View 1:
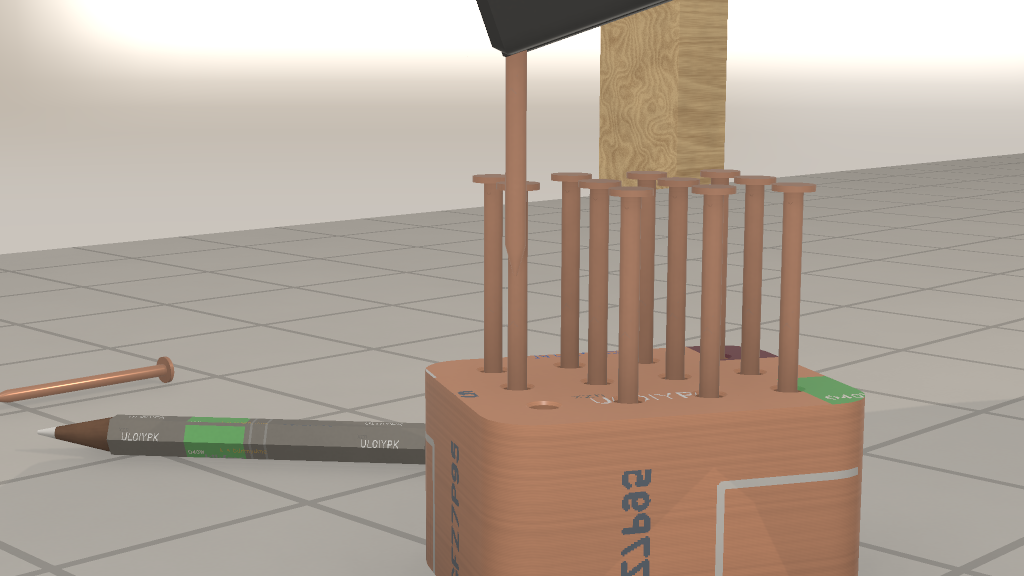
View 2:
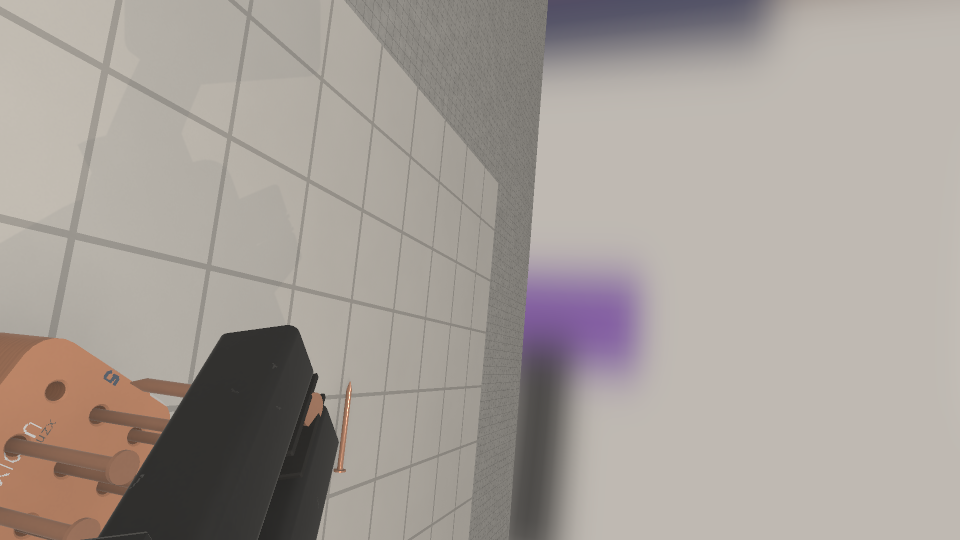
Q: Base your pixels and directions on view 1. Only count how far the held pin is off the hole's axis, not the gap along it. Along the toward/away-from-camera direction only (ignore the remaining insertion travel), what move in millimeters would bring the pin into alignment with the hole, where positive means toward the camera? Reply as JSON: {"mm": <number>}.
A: {"mm": -1.2}
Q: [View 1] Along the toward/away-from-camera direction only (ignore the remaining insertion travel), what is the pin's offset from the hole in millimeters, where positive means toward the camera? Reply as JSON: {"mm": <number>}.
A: {"mm": 1.2}
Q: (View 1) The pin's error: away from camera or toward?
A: Toward the camera.
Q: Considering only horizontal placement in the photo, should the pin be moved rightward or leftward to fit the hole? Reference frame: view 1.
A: It should be moved rightward.
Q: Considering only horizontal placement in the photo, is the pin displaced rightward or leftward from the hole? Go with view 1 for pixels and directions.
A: It's displaced leftward.
